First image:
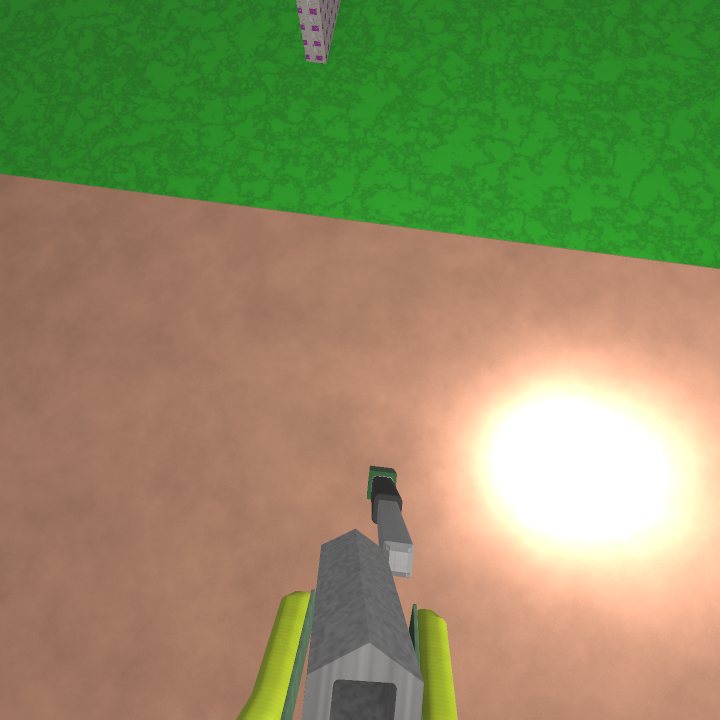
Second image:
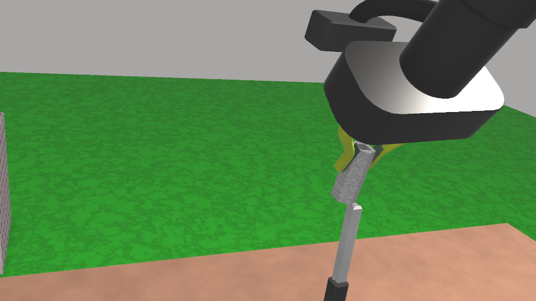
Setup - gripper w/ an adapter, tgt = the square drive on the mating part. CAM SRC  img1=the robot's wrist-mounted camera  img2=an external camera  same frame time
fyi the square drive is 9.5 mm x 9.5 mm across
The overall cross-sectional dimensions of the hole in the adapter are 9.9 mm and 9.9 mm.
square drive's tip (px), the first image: [397, 561]
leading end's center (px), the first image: [351, 566]
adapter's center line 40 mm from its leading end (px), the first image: [359, 682]
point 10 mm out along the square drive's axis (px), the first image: [400, 574]
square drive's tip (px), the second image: [355, 204]
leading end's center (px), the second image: [343, 197]
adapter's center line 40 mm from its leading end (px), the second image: [360, 154]
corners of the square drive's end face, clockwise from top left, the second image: [348, 202], [356, 201], [361, 206], [353, 207]
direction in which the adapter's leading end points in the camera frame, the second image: [-0.26, 0.88, 0.40]
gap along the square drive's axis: 7.5 mm
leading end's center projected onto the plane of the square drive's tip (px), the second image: [341, 206]
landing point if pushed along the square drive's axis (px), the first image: [352, 557]
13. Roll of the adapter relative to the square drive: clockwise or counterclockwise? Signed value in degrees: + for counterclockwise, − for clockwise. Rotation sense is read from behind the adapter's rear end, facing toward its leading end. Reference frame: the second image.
0
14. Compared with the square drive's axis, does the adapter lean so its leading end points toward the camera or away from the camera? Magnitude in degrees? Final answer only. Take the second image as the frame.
away, 1°
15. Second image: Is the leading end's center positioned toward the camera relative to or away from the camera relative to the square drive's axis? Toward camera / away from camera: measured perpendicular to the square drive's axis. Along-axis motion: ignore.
toward
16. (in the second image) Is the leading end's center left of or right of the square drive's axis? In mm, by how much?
left, 10.3 mm
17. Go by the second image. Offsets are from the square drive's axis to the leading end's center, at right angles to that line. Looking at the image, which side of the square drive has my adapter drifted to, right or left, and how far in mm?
Left, 10.3 mm
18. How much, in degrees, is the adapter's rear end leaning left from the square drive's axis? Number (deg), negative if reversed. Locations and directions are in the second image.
-9
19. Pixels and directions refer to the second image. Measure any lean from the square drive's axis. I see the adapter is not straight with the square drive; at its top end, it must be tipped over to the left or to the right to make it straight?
It must be tipped to the left.
